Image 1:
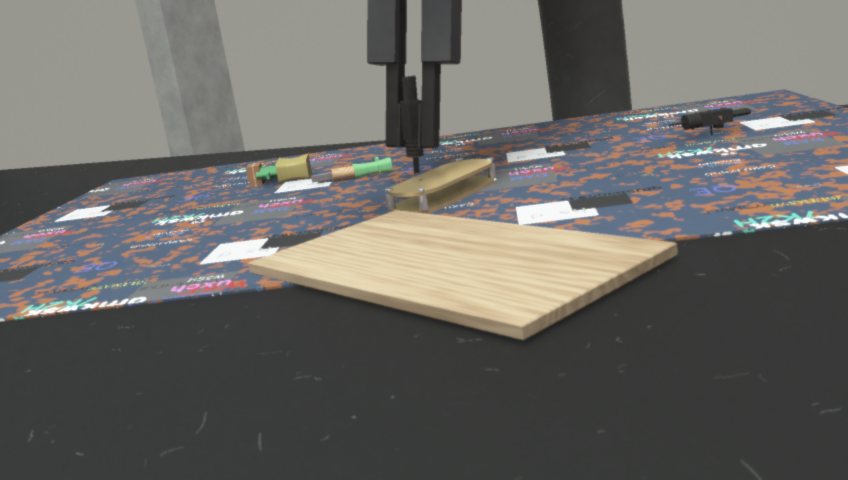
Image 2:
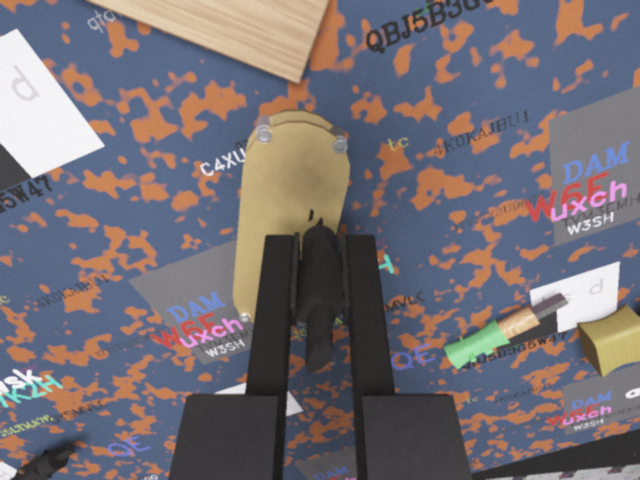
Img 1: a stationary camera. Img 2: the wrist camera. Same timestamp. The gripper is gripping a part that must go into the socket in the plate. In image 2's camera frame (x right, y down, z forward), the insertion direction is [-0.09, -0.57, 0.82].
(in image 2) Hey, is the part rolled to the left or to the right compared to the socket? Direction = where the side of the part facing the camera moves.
Right
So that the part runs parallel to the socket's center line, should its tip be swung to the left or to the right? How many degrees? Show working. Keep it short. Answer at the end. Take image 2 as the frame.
Tip at (319, 221)
50 mm back along its center line: (319, 330)
If it were straight, that would be at (336, 332)
The difference has a component of 17.4 px to the left
At about 4.16 px/mm, that's 17.4 / 4.16 = 4.2 mm
Its back end leans asin(4.2 / 50) = 5° that way, so its tip points to the right
Answer: 5 degrees left
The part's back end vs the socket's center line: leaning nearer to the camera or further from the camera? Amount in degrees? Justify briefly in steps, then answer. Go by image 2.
Tip at (319, 221)
50 mm back along its center line: (319, 330)
If it were straight, that would be at (336, 332)
The difference has a component of 4.4 px nearer to the camera
At about 2.86 px/mm, that's 4.4 / 2.86 = 1.5 mm
Its back end leans asin(1.5 / 50) = 2° that way, so its tip points further from the camera
Answer: 2 degrees nearer
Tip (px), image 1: (416, 173)
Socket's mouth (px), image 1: (421, 179)
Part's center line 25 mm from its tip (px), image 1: (413, 133)
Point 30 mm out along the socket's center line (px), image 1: (413, 131)
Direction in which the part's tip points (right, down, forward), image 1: [0.07, 0.94, 0.32]
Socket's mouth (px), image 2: (311, 215)
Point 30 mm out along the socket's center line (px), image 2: (318, 269)
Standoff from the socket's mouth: 4.2 mm
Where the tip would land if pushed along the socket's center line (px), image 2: (318, 215)
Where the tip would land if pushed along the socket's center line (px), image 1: (417, 179)
